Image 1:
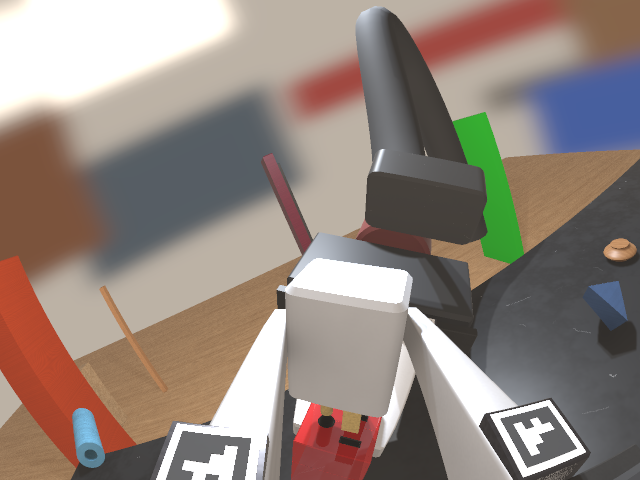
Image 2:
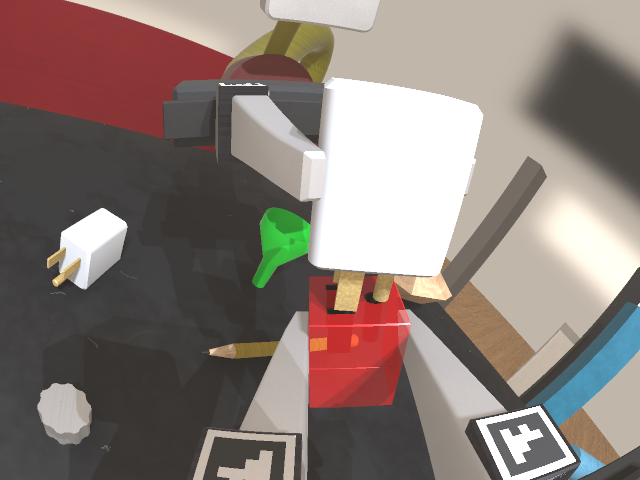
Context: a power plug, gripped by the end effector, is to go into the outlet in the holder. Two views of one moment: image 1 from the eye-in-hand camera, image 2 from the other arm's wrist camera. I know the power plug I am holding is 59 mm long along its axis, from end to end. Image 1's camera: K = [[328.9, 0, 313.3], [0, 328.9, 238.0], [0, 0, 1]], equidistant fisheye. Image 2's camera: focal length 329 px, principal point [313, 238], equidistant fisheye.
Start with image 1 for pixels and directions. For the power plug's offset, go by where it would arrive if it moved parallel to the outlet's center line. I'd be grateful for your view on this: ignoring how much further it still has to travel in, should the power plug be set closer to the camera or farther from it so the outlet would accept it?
closer

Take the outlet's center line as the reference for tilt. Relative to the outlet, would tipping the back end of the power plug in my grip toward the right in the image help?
Yes

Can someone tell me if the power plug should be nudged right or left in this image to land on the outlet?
It should be nudged right.

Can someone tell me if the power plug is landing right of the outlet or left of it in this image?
It's landing left of it.

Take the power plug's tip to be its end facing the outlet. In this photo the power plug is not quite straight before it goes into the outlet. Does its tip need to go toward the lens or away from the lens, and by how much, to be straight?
Away from the lens, 5°

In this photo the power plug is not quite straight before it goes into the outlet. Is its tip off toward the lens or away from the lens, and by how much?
Toward the lens, 5°

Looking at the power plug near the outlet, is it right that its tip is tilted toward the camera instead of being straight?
Yes
